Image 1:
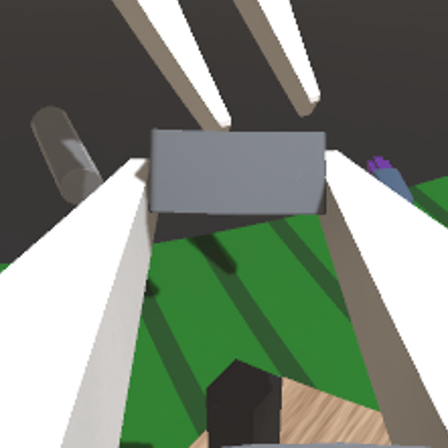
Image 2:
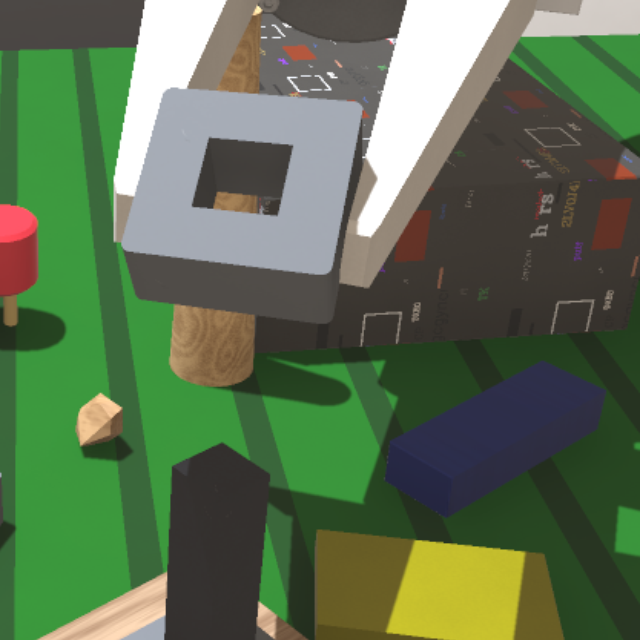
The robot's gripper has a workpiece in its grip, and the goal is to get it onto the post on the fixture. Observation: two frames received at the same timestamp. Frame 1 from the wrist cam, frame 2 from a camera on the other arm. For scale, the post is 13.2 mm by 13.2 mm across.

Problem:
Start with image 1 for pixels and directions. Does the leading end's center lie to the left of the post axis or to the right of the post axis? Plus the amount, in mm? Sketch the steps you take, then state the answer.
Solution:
Leading end at x=235, y=213, post at x=244, y=383
Gap along the axis ≈ 51.8 mm
Pushed straight on, it lands at x=235, y=382
Its miss has a component of 9.0 px to the left
Scale that way ≈ 4.25 px/mm
Offset = 9.0 / 4.25 = 2.1 mm
Final answer: left, 2.1 mm

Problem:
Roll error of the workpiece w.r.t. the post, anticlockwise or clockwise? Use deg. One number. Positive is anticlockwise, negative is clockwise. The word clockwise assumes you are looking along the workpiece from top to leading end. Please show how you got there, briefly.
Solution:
Across its leading end, its midline runs from x=154, y=210 to x=315, y=213
Matched to the post, that would run from x=170, y=210 to x=307, y=214
So it's rolled about 35° anticlockwise
Final answer: 35

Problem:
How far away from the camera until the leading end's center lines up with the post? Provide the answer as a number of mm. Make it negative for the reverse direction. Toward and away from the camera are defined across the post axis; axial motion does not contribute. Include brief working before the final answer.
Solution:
Image 1: leading end at x=235, y=213, post at x=244, y=383
Image 2: leading end at x=248, y=229, post at x=220, y=470
Let g be the gap along the axis, d the offset away from image 1's camera, and s the offset to the right in image 1
s ≈ -2.1 mm
In image 1 it looks 35.8 mm out along the axis: 0.69 g + 0.73 d + 0.01 s = 35.8
In image 2 it looks 41.3 mm out along the axis: 0.81 g - 0.58 d + 0.12 s = 41.3
Solving: g = 51.5 mm, d = 0.3 mm
Final answer: -0.3

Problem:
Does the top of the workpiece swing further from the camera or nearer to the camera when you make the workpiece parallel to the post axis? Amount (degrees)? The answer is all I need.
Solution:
nearer, 32°
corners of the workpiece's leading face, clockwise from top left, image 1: x=147, y=212, x=159, y=209, x=305, y=211, x=328, y=214
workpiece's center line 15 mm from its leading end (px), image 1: x=235, y=142
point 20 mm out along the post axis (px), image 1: x=244, y=326
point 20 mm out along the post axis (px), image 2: x=226, y=382
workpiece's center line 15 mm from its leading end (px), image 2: x=242, y=179
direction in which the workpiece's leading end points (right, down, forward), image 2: [0.23, 0.49, 0.84]
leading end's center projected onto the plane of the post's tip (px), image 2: x=231, y=473
